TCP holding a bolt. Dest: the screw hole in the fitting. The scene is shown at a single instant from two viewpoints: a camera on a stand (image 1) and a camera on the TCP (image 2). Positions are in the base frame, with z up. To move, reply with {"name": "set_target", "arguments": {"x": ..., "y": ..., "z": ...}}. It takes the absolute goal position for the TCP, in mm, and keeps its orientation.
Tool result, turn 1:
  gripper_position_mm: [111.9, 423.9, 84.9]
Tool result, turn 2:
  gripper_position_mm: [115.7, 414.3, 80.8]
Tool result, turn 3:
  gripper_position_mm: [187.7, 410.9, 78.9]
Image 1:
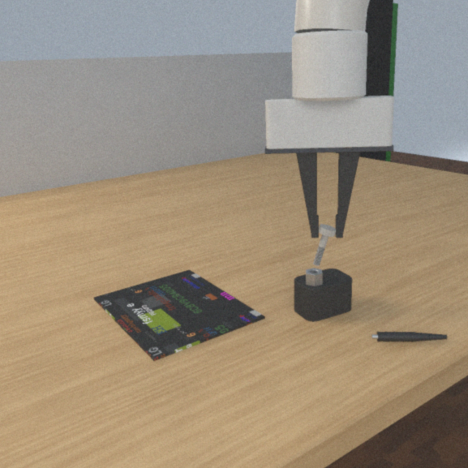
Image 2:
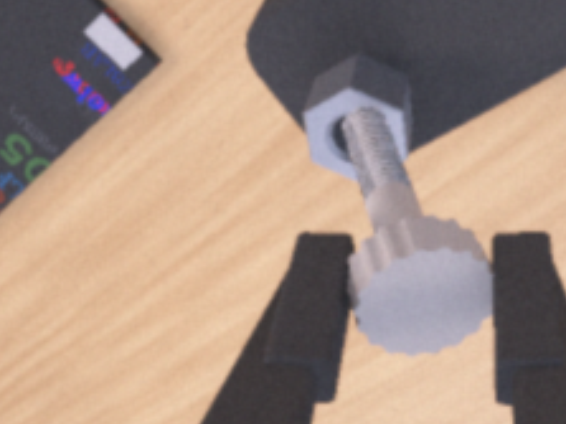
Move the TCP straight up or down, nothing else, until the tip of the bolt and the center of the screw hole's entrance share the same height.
{"name": "set_target", "arguments": {"x": 187.7, "y": 410.9, "z": 73.2}}
